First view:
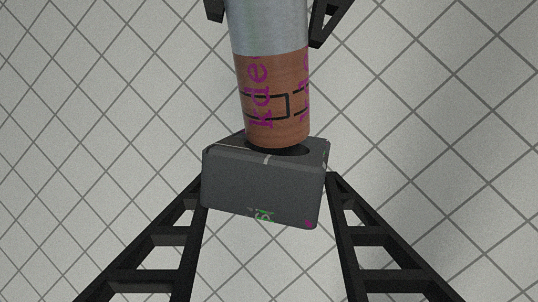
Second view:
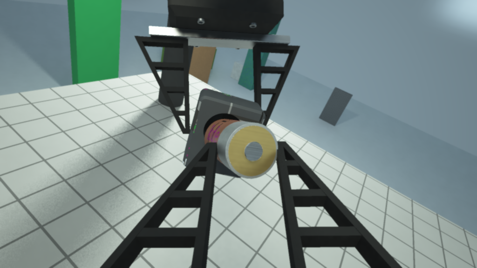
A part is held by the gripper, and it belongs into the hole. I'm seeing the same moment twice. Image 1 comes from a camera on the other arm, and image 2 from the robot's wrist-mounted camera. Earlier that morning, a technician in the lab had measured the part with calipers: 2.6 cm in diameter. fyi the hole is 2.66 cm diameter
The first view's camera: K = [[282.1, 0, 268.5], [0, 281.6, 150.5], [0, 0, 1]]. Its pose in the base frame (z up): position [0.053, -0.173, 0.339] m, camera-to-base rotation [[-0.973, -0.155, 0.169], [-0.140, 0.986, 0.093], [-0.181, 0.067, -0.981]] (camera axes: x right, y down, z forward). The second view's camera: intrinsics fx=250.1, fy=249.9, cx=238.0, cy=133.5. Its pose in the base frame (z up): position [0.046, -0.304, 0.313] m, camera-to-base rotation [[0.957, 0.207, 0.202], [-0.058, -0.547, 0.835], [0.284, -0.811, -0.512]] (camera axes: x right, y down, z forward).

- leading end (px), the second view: (224,139)
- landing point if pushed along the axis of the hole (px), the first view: (276,144)
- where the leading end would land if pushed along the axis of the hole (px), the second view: (223,135)
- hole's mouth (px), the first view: (276,146)
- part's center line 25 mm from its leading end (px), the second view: (236,144)

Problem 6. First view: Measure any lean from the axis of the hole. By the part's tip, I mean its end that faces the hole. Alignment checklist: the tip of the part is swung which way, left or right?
right

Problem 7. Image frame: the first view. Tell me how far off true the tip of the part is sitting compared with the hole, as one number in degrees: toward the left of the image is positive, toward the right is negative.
-10°

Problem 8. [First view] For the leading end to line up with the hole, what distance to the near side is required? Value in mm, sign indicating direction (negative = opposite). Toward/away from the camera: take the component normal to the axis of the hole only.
+2.4

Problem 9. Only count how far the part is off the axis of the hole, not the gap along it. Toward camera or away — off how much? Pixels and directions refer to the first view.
2.4 mm away from the camera.
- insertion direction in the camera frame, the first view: [-0.11, 0.96, 0.26]
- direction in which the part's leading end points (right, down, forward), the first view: [0.10, 0.83, 0.55]
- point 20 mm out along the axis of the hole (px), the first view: (282,96)
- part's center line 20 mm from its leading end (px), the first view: (273,84)
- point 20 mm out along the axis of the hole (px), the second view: (225,145)
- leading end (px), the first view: (277,131)
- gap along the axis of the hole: 5.6 mm

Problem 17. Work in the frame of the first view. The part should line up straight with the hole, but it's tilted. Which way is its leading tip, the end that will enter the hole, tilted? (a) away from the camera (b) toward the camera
a

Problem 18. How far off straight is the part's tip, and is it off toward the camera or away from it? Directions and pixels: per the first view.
19°, away from the camera
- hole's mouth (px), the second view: (223,132)

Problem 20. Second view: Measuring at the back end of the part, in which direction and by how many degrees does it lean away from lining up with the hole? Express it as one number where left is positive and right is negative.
-14°

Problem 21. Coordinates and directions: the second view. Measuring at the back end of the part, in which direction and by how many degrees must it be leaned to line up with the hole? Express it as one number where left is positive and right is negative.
+14°

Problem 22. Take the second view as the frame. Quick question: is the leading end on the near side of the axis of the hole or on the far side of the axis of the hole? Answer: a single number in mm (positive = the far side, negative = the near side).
+2.4

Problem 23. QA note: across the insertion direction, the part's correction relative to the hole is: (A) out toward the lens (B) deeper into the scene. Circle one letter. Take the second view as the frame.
A
